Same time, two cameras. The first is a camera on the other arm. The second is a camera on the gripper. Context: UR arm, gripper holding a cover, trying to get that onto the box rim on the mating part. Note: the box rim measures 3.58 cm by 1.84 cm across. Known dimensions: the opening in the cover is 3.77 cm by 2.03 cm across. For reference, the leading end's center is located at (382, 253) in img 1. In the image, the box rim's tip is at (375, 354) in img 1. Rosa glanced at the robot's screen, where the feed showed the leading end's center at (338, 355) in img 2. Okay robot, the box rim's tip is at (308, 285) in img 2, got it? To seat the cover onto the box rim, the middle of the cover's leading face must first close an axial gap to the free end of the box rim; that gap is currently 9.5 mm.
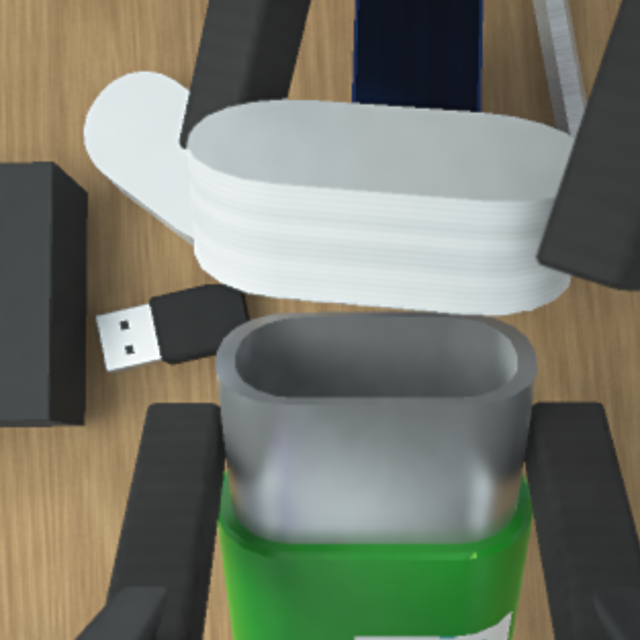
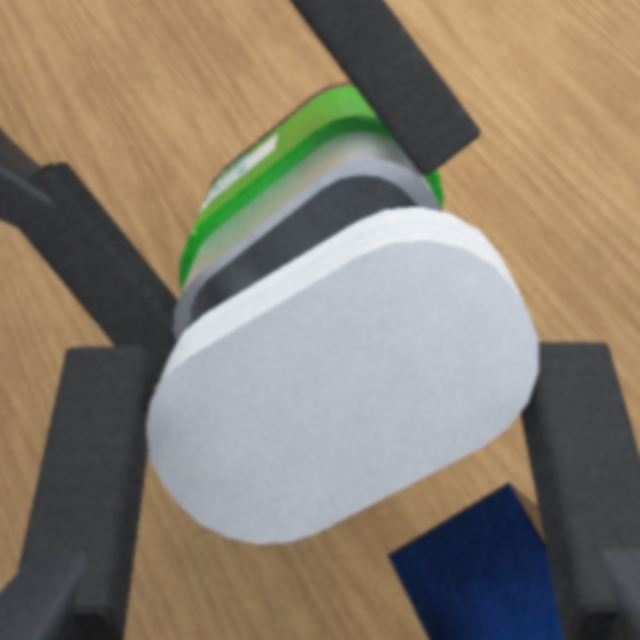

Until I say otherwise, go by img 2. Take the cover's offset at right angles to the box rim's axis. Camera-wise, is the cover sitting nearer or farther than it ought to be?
farther

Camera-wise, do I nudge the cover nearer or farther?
nearer

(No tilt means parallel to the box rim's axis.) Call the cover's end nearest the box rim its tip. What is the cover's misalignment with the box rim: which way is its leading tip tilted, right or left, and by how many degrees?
Right, 2 degrees

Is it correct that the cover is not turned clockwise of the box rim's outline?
No

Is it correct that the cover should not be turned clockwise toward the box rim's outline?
Yes

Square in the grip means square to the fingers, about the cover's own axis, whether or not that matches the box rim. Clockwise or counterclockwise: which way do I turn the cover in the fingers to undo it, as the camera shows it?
clockwise

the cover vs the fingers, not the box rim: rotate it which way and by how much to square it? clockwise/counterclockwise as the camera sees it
clockwise, 32°

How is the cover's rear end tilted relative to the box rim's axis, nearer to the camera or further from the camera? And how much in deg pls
1° further

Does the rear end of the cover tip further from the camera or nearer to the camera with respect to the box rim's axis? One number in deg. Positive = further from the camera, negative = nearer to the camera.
1
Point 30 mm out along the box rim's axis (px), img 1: (379, 82)
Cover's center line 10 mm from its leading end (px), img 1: (388, 166)
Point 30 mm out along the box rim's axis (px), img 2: (308, 382)
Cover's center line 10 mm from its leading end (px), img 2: (337, 392)
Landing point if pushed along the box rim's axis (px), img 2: (336, 327)
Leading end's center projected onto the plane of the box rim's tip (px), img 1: (381, 325)
